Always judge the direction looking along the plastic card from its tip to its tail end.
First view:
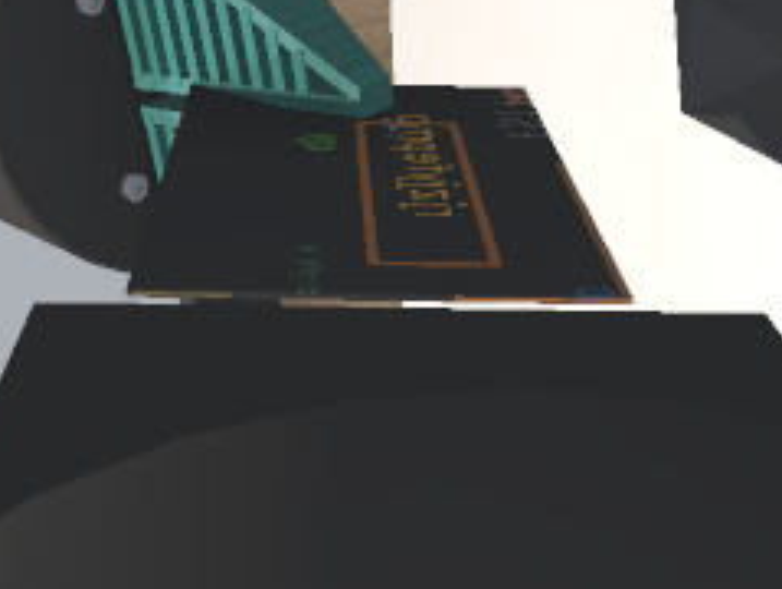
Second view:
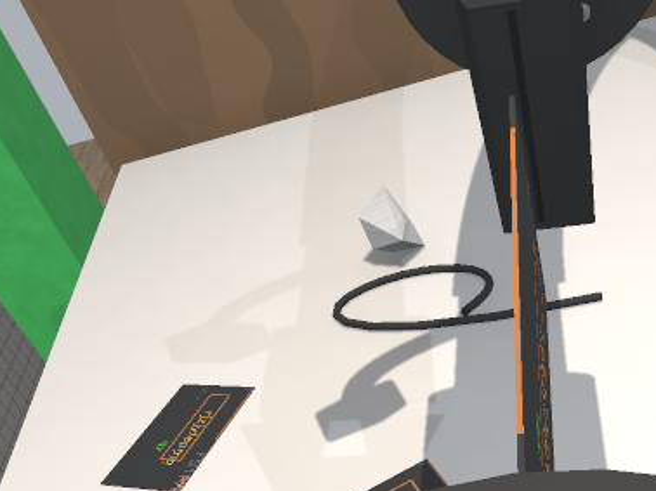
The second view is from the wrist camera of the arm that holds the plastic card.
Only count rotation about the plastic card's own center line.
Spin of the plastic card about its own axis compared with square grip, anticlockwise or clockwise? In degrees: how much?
Clockwise, 10°

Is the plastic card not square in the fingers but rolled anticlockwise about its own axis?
No
